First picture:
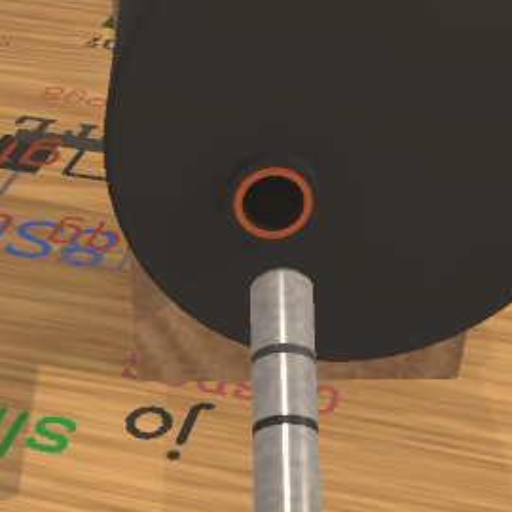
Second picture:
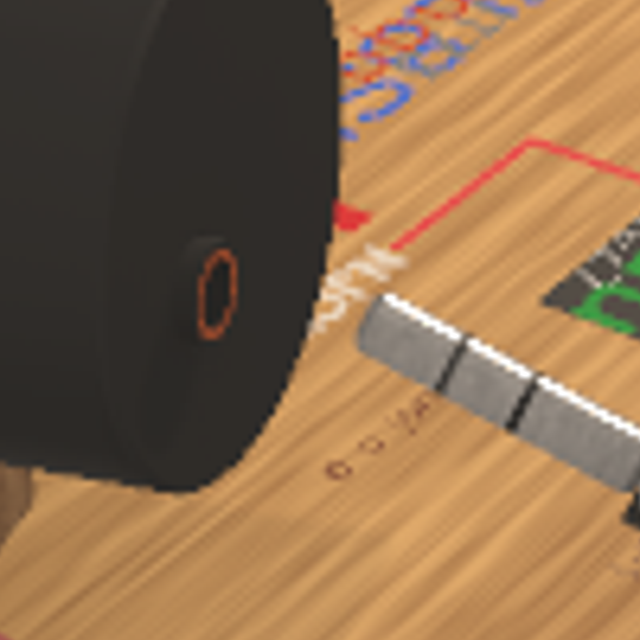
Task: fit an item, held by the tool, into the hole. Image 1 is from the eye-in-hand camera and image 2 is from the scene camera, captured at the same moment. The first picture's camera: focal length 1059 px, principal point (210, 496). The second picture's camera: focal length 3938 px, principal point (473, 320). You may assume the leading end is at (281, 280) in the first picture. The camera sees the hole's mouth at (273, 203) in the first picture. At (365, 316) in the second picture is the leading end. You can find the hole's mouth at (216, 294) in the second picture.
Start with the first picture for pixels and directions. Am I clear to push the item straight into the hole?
Not yet. Tilt the item's back end 4° right and 24° towards the camera, pivoting on its leading end. Then push it straight in.
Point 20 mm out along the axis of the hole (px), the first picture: (284, 308)
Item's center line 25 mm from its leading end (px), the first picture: (287, 511)
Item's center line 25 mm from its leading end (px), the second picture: (600, 443)
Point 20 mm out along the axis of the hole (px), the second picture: (413, 324)
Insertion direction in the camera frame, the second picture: [-0.93, -0.15, 0.32]
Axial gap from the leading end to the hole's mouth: 15.2 mm
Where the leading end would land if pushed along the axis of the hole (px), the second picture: (216, 293)
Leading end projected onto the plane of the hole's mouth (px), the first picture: (273, 203)
